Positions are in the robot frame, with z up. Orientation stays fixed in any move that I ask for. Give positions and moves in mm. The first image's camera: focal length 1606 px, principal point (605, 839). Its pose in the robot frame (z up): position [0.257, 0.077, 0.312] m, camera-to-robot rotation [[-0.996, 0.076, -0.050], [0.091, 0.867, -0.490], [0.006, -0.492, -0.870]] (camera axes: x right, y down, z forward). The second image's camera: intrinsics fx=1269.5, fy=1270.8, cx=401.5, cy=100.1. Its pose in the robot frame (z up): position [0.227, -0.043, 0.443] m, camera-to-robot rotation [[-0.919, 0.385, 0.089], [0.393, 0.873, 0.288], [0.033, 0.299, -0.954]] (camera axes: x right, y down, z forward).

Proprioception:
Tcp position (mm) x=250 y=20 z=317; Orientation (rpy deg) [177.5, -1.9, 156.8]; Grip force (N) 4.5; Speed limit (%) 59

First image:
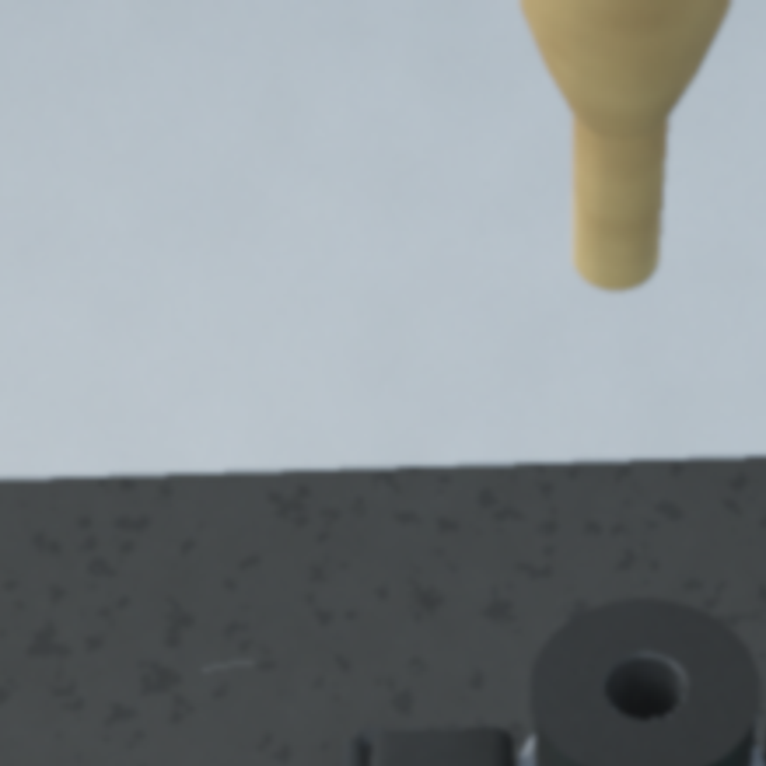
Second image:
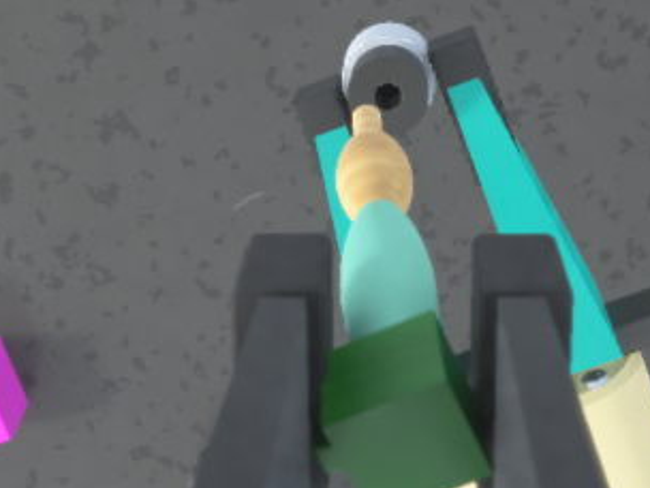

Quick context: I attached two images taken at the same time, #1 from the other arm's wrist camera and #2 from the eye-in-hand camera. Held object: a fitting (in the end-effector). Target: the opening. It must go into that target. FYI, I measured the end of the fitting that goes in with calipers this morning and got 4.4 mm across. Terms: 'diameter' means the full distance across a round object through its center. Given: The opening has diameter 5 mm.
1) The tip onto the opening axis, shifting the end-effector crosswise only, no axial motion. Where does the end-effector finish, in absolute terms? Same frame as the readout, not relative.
x=249 y=25 z=317
